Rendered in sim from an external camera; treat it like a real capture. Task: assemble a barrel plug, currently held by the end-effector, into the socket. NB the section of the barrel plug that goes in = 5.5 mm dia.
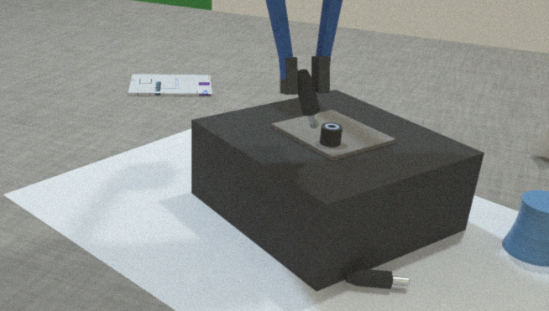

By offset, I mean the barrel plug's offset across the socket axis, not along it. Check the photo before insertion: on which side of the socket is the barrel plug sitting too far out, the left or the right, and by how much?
The left, 11 mm
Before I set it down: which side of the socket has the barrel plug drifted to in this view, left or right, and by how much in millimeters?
Left, 11 millimeters
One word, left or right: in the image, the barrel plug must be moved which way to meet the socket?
right
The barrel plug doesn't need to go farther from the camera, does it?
Yes, it does.
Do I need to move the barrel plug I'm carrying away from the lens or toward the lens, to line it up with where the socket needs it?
I need to move it away from the lens.
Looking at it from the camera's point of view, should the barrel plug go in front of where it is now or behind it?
behind
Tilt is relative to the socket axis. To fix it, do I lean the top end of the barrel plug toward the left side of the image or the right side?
Right side
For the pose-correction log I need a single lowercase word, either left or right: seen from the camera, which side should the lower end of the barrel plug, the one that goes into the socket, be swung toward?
left
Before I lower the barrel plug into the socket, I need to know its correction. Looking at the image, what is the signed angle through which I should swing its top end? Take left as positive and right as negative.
-17°
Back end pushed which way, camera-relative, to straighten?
Away from the camera.
